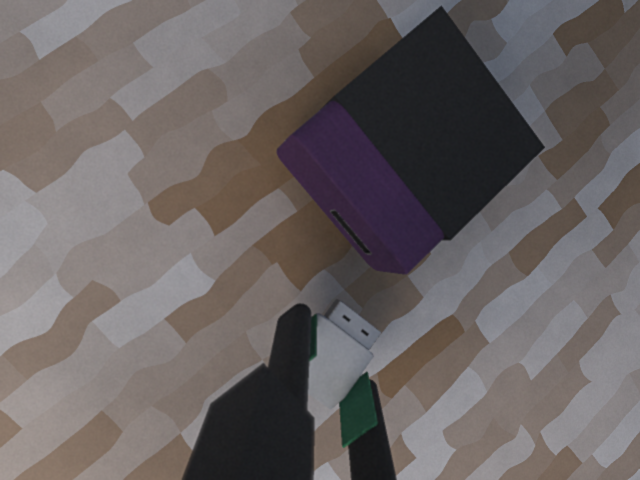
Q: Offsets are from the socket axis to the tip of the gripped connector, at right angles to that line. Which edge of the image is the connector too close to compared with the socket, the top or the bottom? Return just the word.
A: bottom
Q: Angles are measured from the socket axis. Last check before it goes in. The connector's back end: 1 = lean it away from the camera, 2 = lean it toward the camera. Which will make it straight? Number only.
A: 2
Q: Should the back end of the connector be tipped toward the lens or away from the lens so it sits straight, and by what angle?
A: Toward the lens, 4°
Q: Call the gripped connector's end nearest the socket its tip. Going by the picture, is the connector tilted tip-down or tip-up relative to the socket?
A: tip-up
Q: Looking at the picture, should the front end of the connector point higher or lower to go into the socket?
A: lower
